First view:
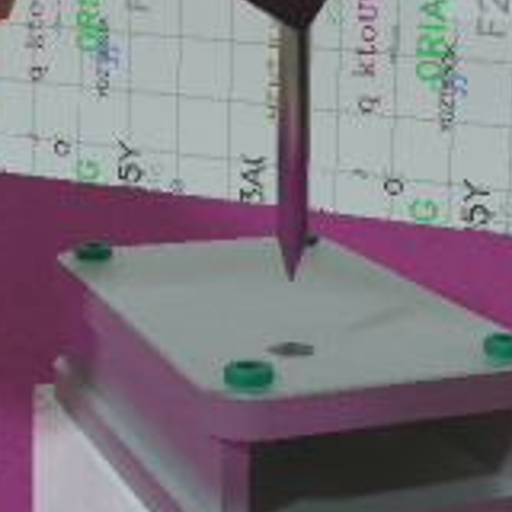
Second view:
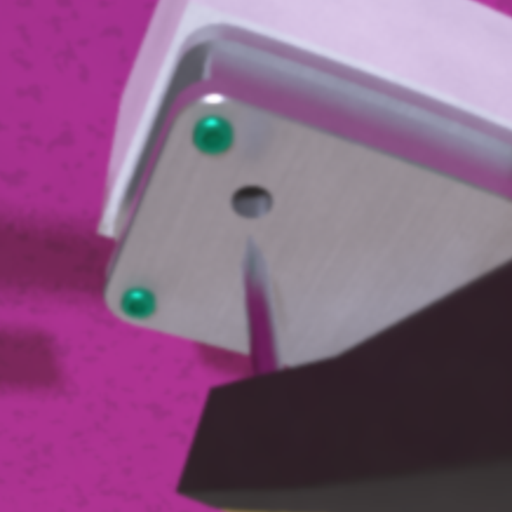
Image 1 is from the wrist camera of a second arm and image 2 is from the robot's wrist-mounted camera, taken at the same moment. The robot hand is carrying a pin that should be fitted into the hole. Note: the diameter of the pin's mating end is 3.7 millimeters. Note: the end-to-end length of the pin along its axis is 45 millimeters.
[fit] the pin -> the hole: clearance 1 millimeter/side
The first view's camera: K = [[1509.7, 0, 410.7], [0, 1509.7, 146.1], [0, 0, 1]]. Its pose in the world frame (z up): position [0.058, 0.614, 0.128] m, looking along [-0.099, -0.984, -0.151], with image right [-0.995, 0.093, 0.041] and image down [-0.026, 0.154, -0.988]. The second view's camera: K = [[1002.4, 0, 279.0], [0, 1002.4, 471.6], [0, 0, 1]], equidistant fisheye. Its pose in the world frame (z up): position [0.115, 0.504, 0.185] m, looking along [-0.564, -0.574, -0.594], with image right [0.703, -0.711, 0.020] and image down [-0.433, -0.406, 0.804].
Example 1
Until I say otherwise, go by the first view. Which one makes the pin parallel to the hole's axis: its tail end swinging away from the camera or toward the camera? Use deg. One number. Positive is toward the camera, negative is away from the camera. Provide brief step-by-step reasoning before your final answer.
If it were straight, the pin would be seen about 76° from end-on
It's seen about 82° from end-on
Its tail end leans 82 - 76 = 6° away from the camera, so its leading end points toward the camera
=> 6
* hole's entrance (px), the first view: (292, 350)
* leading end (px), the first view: (291, 281)
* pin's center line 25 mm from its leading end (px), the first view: (294, 61)
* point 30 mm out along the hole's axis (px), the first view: (300, 90)
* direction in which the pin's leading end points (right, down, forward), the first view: [-0.02, 1.00, 0.04]
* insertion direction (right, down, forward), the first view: [-0.04, 0.99, 0.15]
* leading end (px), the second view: (250, 236)
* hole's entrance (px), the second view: (251, 202)
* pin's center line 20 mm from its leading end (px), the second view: (265, 356)
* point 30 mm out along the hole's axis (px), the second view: (252, 365)
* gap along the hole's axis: 8.2 mm
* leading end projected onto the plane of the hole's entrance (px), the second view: (250, 197)
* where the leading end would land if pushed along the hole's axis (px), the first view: (289, 351)
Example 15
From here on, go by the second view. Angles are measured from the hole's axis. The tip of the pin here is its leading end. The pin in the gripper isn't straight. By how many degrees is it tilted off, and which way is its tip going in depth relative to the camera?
4°, tip toward the camera
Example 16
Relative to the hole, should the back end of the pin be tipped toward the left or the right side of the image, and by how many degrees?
Toward the left side, 5 degrees
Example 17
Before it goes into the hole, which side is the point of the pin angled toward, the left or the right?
It's angled toward the left.
